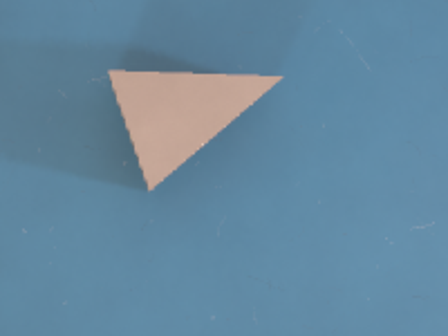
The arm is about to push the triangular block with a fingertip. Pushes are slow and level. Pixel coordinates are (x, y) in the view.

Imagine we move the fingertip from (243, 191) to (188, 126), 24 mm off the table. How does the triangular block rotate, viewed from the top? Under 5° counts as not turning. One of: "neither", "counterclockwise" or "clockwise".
neither
